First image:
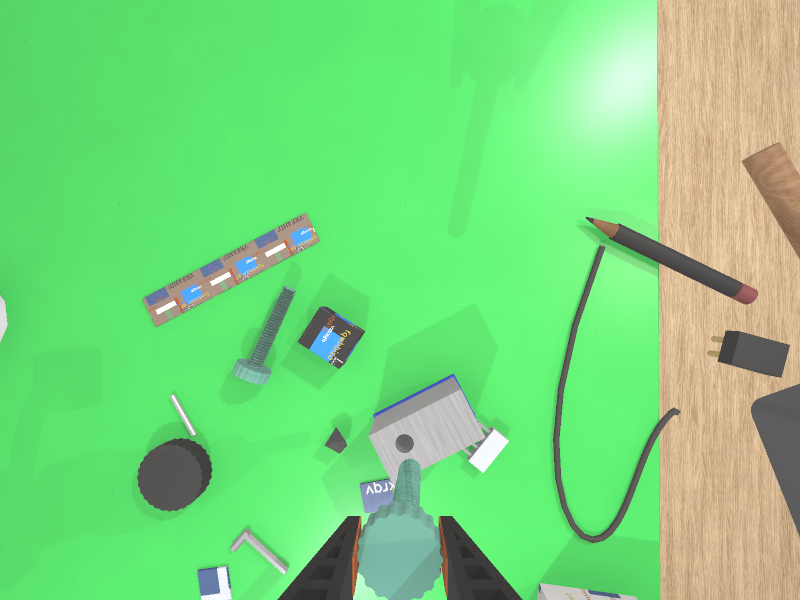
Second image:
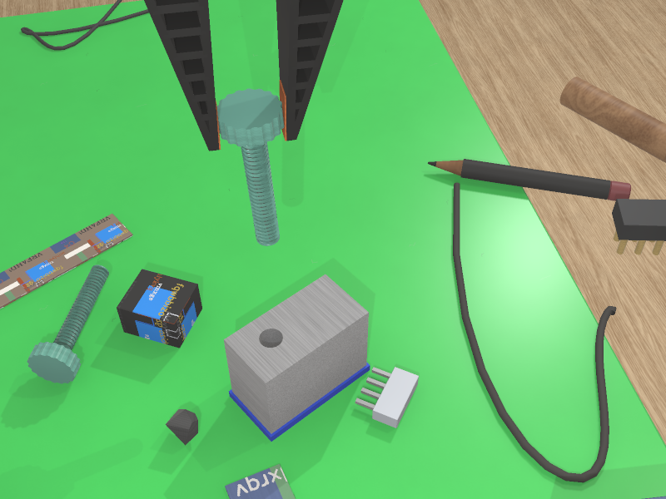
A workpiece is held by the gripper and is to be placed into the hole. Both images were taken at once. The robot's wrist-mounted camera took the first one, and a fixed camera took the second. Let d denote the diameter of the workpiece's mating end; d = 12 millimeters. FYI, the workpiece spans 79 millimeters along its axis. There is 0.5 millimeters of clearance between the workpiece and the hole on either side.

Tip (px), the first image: [410, 469]
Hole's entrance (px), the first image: [404, 443]
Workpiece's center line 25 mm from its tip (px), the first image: [407, 489]
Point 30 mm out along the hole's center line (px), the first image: [403, 459]
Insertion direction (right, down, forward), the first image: [0.03, 0.02, 1.00]
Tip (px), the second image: [268, 238]
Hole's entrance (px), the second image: [270, 338]
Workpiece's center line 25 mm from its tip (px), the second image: [262, 200]
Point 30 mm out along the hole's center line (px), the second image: [267, 303]
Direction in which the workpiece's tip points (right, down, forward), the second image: [0.05, 0.69, 0.72]
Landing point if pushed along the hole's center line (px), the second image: [275, 323]
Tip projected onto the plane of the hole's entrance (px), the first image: [410, 430]
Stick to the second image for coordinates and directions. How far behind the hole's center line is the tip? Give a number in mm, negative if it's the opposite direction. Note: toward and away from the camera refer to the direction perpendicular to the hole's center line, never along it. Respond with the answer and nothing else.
+9.6
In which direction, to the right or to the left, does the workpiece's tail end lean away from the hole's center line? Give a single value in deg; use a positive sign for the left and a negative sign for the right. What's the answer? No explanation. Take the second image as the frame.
+2.5
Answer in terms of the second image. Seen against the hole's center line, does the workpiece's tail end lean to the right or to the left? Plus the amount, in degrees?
Left, 2.5°
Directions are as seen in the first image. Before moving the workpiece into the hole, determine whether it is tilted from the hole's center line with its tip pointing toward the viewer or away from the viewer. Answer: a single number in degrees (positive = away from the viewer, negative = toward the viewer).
+1.5
